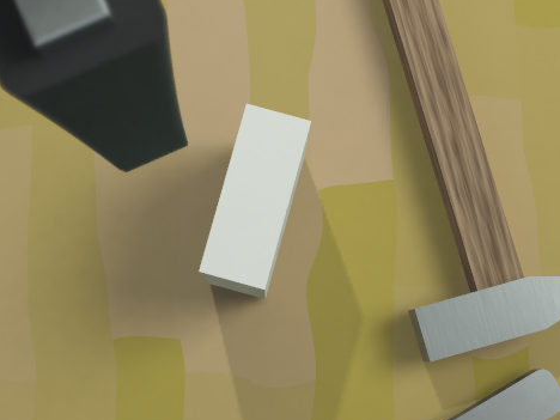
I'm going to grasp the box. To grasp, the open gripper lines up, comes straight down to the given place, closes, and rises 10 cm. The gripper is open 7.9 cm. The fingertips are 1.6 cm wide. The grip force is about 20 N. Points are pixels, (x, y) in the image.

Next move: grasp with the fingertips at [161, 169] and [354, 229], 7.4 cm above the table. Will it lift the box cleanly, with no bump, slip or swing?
Yes.
